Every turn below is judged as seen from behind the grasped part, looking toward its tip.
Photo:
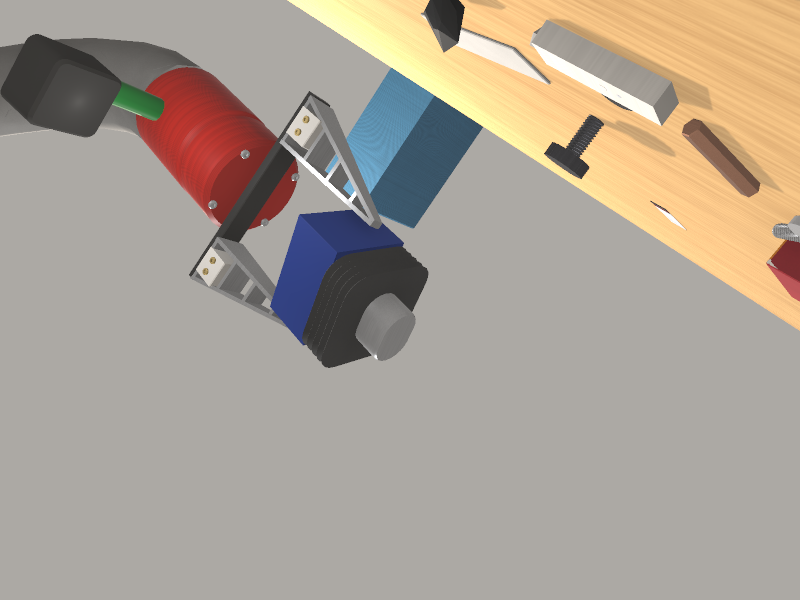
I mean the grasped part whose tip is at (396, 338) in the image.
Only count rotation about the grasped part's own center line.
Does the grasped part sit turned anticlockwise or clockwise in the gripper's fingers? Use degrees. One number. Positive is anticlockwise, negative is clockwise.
-22
